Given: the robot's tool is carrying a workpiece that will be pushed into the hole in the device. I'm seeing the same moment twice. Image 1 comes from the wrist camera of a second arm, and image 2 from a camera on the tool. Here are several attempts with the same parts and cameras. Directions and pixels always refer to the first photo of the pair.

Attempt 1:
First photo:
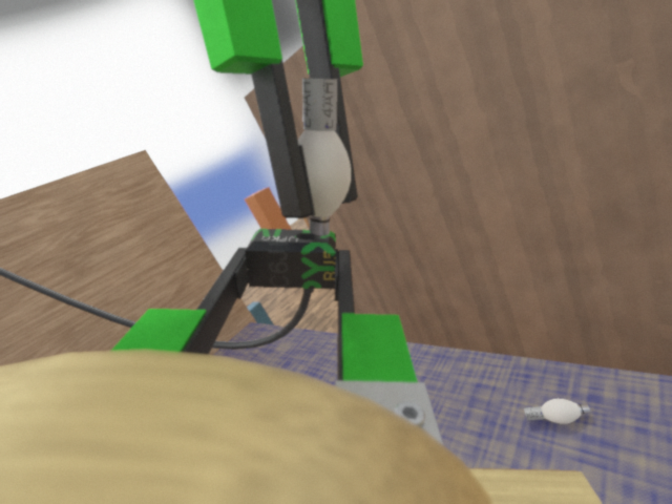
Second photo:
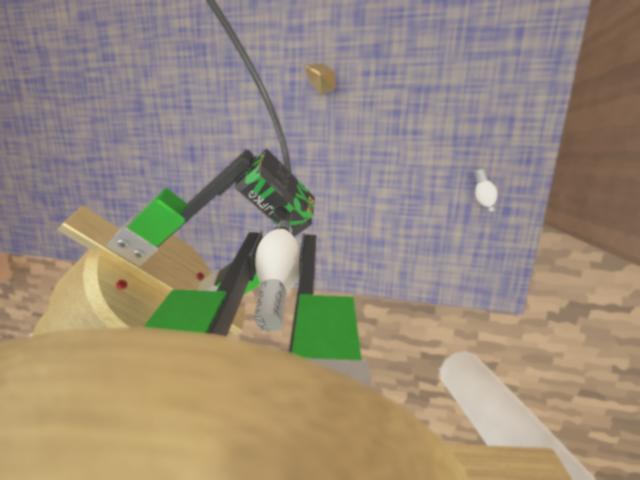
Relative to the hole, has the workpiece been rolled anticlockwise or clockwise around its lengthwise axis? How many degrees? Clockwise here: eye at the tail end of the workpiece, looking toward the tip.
Clockwise, 26.4 degrees
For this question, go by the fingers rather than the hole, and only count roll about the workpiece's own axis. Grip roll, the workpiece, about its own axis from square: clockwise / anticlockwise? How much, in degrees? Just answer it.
Anticlockwise, 15.1 degrees
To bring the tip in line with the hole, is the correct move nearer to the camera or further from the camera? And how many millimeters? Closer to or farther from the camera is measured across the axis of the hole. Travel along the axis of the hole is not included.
Further, 2.7 mm
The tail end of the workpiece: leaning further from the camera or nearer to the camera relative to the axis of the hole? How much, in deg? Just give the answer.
0.0 degrees
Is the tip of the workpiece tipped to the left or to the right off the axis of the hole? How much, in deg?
0.0 degrees
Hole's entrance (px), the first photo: (307, 236)
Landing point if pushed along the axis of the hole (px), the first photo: (319, 239)
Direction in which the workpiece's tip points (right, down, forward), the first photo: [-0.03, 0.89, 0.46]

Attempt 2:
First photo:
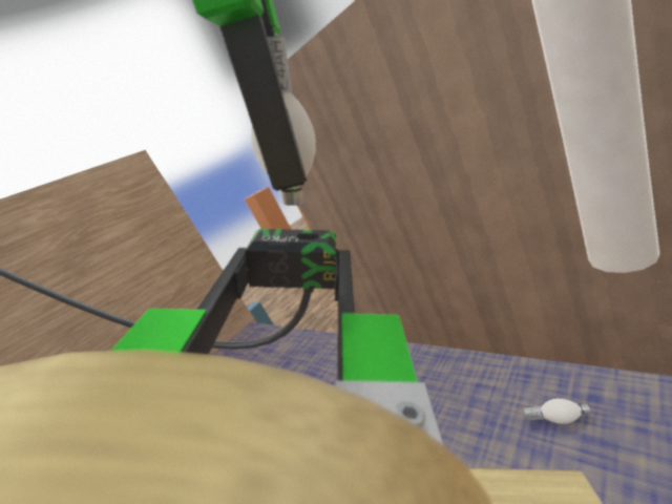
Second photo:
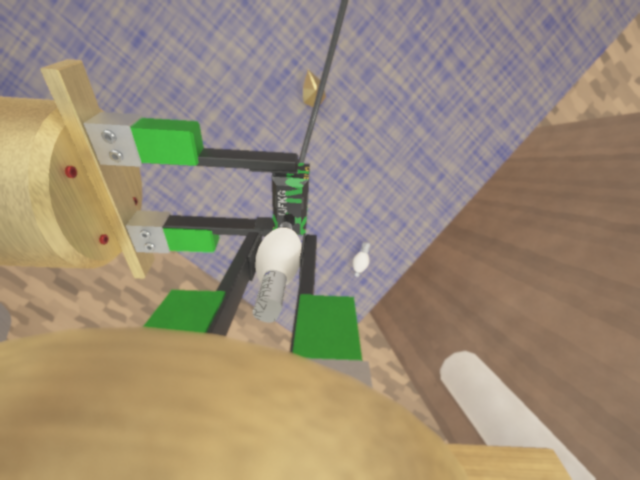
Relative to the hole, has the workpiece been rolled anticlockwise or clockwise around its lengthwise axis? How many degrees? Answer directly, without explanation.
Clockwise, 18.8 degrees
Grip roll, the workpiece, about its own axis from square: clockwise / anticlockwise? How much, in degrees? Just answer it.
Clockwise, 21.1 degrees
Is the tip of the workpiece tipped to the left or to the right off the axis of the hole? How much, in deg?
Right, 7.1 degrees
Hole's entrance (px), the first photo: (307, 236)
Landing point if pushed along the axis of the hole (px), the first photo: (294, 235)
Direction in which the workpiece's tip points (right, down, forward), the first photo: [0.10, 0.88, 0.46]
